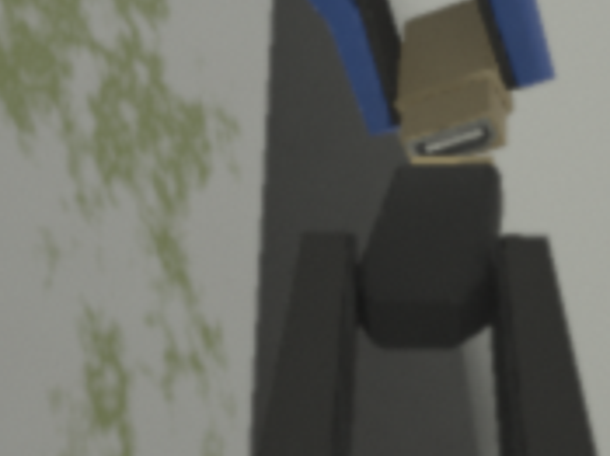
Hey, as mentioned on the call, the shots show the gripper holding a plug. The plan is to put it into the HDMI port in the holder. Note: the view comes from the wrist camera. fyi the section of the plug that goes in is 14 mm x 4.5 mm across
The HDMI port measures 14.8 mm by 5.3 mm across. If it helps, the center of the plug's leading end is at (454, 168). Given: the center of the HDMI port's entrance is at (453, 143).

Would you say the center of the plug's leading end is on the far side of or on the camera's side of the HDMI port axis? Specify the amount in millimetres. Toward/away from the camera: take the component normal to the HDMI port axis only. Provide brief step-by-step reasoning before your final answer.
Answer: Tip at (454, 168), HDMI port at (453, 143)
Gap along the axis ≈ 16.6 mm
Pushed straight in, it lands at (455, 106)
Its miss has a component of 36.9 px towards the camera
Scale that way ≈ 4.17 px/mm
Offset = 36.9 / 4.17 = 8.8 mm
Answer: 8.8 mm to the camera's side
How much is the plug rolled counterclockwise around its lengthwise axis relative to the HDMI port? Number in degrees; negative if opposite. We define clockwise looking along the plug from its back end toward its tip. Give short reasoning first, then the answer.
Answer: Across its tip, its midline runs from (413, 169) to (494, 167)
Matched to the HDMI port, that would run from (416, 180) to (492, 155)
So it's rolled about 18° clockwise
Answer: -18
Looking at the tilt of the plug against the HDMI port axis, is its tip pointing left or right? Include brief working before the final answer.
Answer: Tip at (454, 168)
30 mm back along its center line: (432, 253)
If it were straight, that would be at (451, 307)
The difference has a component of 19.7 px left
At about 6.88 px/mm, that's 19.7 / 6.88 = 2.9 mm
Its back end leans asin(2.9 / 30) = 6° that way, so its tip points right
Answer: Right
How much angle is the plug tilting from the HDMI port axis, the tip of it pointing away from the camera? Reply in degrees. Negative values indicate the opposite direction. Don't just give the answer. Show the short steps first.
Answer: Tip at (454, 168)
30 mm back along its center line: (432, 253)
If it were straight, that would be at (451, 307)
The difference has a component of 44.8 px towards the camera
At about 4.87 px/mm, that's 44.8 / 4.87 = 9.2 mm
Its back end leans asin(9.2 / 30) = 18° that way, so its tip points away from the camera
Answer: 18
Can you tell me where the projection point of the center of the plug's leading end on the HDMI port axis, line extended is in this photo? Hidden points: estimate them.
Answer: (452, 206)
